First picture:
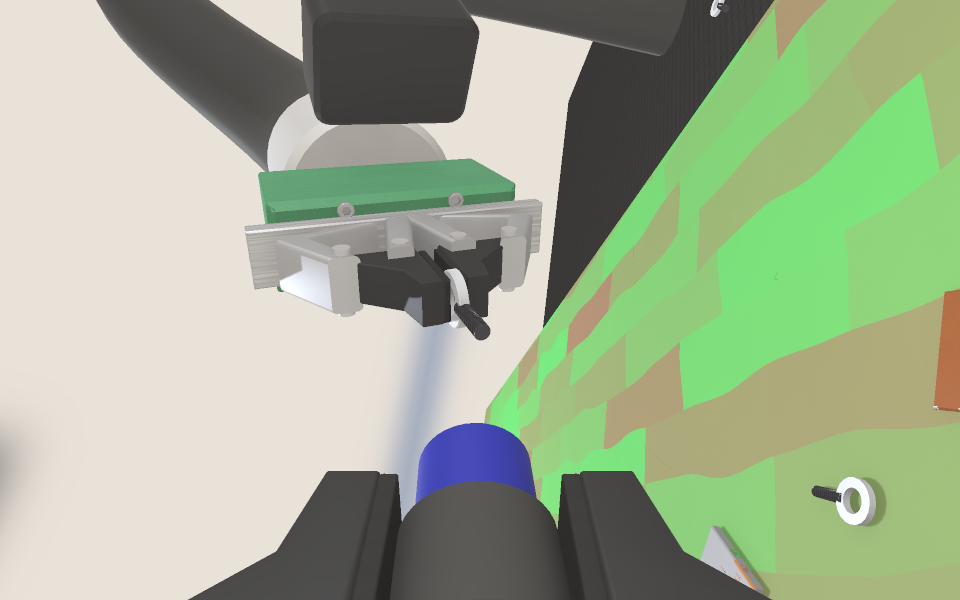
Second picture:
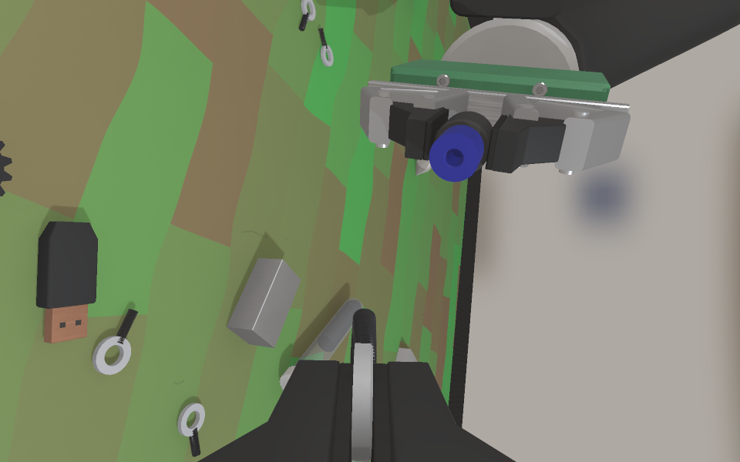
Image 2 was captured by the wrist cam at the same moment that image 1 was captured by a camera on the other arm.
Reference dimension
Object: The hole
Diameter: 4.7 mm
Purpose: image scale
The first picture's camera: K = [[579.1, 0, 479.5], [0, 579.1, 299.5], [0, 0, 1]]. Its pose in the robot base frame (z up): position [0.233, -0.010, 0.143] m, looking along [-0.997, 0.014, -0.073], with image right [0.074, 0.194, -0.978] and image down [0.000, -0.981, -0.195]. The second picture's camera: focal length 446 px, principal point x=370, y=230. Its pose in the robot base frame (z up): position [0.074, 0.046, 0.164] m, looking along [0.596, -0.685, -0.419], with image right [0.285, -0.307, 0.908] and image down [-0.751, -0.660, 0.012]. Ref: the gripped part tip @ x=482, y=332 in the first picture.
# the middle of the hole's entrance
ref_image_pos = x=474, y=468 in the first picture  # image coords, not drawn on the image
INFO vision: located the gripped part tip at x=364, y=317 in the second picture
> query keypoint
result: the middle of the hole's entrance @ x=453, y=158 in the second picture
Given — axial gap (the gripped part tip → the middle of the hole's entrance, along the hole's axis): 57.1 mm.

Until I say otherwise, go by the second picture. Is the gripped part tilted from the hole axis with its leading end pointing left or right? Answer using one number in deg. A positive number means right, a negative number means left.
-20
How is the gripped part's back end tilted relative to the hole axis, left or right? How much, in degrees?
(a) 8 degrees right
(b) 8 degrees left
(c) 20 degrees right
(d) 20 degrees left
c
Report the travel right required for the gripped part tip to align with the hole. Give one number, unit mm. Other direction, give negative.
3.8
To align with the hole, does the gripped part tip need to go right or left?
Right
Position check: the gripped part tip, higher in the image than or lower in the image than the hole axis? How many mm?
12.5 mm lower
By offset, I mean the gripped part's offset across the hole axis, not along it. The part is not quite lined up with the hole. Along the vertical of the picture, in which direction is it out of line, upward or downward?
Downward
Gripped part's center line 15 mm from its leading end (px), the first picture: x=458, y=304
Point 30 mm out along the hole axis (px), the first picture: x=469, y=343
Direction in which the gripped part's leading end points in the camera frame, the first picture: [0.37, 0.41, -0.83]
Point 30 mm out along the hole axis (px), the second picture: x=427, y=196
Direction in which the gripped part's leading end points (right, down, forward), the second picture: [0.00, -0.43, 0.90]
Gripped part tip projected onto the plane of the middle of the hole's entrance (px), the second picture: x=436, y=200
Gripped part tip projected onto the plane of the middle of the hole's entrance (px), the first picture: x=501, y=546
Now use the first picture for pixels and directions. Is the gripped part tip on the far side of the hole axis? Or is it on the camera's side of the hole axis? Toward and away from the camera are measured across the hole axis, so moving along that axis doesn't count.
Far side
